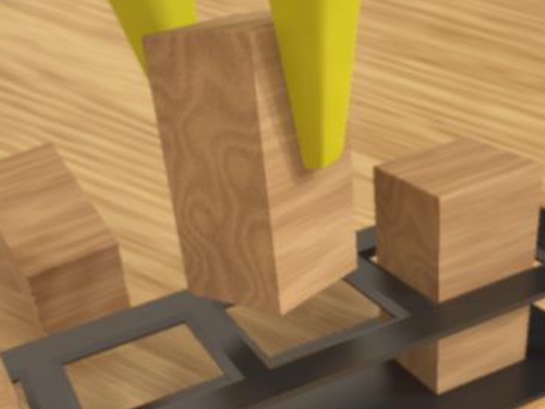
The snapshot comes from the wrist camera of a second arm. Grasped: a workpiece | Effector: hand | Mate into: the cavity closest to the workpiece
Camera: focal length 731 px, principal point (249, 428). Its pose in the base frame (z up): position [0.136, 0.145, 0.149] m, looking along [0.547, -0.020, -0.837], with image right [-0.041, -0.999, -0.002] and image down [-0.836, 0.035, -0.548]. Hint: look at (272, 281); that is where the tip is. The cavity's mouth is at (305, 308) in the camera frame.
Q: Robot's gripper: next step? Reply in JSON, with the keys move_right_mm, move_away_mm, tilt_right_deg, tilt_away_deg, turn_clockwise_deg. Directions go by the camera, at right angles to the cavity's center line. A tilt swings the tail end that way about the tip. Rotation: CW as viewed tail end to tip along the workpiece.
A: {"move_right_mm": 5.9, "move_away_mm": 2.4, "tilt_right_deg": -1, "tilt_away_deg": -5, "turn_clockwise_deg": 26}
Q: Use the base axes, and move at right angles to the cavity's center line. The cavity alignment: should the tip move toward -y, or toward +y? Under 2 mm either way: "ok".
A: -y
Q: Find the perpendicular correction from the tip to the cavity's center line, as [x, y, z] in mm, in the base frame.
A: [2.4, -5.9, 0.0]
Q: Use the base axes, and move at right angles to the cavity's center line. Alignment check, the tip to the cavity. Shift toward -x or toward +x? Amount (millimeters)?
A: +x, 2.4 mm
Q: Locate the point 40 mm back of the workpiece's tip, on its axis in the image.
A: (246, 59)
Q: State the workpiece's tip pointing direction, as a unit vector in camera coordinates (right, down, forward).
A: [0.13, 0.83, 0.55]
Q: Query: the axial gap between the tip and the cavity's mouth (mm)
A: 8.5 mm
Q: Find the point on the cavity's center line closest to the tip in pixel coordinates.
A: (301, 271)
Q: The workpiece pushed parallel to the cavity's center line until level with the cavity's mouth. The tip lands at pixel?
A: (278, 318)
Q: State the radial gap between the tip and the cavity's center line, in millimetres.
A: 6.4 mm
